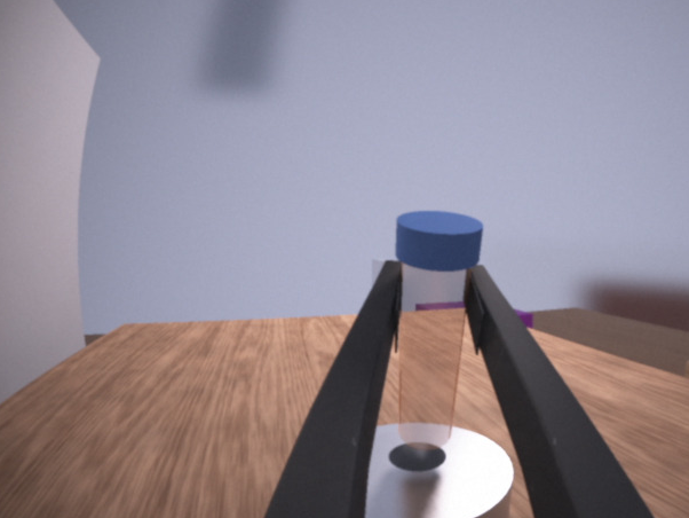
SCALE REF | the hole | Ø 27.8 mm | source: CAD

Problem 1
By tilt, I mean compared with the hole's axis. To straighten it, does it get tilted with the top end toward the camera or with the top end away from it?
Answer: Top away

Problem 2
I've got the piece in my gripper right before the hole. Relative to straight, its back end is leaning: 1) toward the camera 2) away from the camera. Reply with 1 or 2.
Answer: 1

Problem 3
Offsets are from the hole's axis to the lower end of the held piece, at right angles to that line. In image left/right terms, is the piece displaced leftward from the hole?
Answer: No

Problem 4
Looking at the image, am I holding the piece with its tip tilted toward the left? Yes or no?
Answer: Yes

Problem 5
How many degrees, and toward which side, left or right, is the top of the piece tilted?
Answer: 2.6 degrees, right

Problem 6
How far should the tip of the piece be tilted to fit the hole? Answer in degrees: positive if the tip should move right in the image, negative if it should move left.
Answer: +2.6°
